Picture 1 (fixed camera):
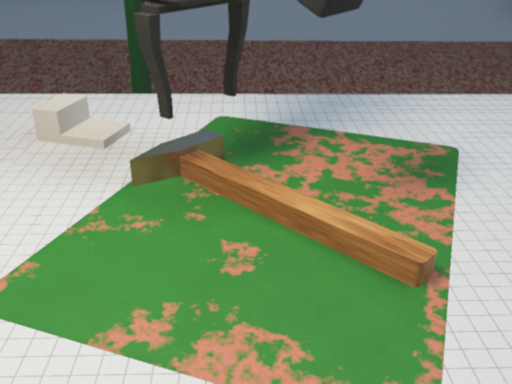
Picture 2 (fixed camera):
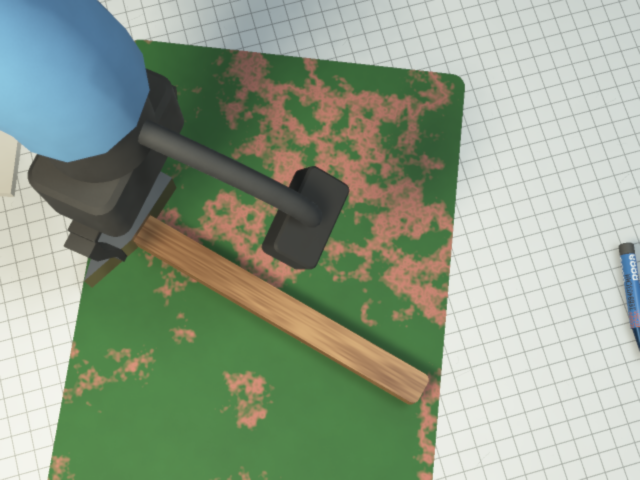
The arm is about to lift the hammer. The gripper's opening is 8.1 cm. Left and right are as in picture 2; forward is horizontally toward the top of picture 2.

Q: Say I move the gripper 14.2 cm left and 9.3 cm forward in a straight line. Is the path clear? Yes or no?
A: Yes
